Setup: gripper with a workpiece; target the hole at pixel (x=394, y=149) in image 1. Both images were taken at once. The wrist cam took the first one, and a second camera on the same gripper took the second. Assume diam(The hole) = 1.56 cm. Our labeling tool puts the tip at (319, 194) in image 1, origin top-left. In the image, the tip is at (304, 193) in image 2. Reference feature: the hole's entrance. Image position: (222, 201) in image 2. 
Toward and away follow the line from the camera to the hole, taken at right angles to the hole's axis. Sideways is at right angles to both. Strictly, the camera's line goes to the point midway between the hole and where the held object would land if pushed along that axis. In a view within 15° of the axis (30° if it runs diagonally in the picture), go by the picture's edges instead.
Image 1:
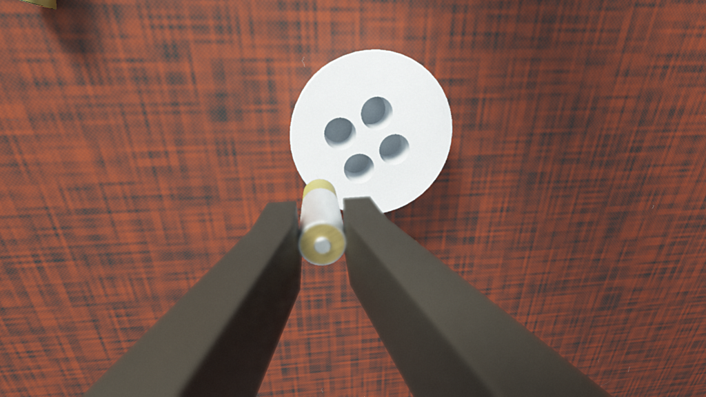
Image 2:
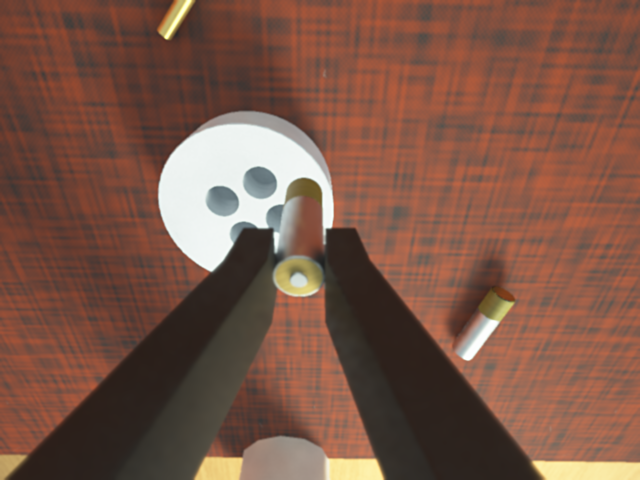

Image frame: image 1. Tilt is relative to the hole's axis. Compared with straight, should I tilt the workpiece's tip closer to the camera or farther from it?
Closer to the camera.
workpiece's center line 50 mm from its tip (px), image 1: (322, 244)
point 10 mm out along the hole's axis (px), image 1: (399, 154)
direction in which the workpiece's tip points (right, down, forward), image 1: [-0.11, -0.31, 0.95]
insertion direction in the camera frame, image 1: [-0.11, -0.37, 0.92]
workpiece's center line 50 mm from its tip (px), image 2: (298, 277)
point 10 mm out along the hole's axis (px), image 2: (216, 211)
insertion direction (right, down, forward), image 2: [0.00, -0.51, 0.86]
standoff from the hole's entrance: 21 mm
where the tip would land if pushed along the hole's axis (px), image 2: (305, 174)
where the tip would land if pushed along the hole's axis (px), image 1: (319, 179)

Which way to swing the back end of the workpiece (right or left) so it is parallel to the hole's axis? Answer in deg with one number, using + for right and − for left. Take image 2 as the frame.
-1
